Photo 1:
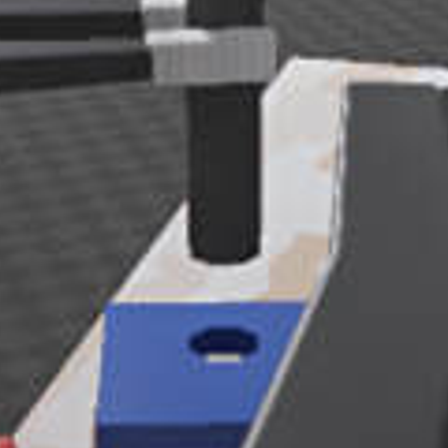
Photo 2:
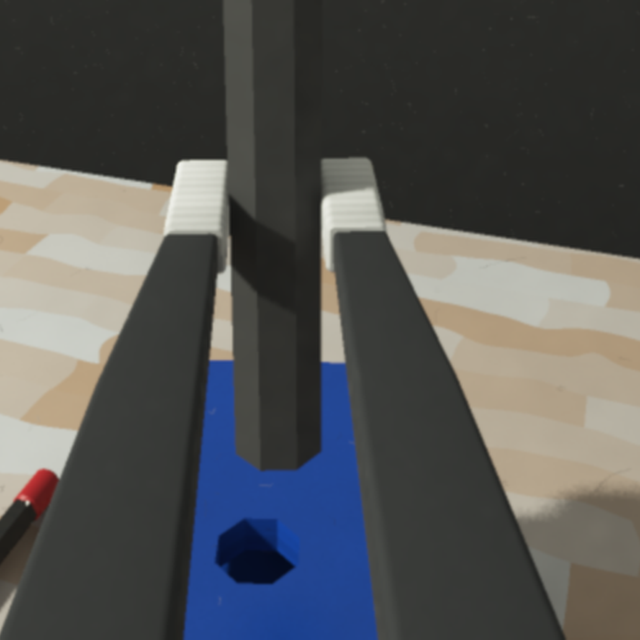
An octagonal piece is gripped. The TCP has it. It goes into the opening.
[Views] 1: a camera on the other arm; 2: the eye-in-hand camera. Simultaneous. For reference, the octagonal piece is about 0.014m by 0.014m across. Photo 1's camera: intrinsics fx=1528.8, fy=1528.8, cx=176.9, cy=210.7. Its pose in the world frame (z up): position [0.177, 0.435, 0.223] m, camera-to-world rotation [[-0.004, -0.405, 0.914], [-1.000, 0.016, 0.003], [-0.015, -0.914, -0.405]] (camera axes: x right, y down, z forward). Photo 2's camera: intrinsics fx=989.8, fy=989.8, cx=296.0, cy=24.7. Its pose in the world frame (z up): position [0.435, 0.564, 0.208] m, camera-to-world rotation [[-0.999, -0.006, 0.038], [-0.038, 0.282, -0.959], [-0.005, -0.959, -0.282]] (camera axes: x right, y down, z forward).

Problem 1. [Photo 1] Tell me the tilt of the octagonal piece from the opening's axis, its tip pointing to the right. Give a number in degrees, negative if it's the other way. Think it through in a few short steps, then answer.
Tip at (224, 250)
30 mm back along its center line: (224, 104)
If it were straight, that would be at (223, 104)
The difference has a component of 0.0 px to the right
At about 5.4 px/mm, that's 0.0 / 5.4 = 0.0 mm
Its tail end leans asin(0.0 / 30) = 0° that way
=> 0

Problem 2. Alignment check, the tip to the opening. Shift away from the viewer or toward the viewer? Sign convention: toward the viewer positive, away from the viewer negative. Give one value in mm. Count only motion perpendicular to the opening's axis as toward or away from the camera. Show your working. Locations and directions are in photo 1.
Photo 1: tip at (224, 250), opening at (223, 343)
Photo 2: tip at (278, 440), opening at (257, 550)
Let g be the gap along the axis, d the offset away from photo 1's camera, and s the offset to the right in photo 1
s ≈ 0.2 mm
In photo 1 it looks 17.8 mm out along the axis: 0.88 g + 0.48 d = 17.8
In photo 2 it looks 3.7 mm across the axis (right is positive): -0.99 d + 0.12 s = 3.7
Solving: g = 22.3 mm, d = -3.7 mm
=> -3.7
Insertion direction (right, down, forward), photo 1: [0.02, 0.91, 0.41]
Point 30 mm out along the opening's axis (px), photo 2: (254, 401)
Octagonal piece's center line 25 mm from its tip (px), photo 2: (276, 307)
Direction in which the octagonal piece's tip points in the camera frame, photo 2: [0.01, 0.96, 0.28]
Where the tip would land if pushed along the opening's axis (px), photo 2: (279, 550)
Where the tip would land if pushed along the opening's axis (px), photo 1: (224, 352)
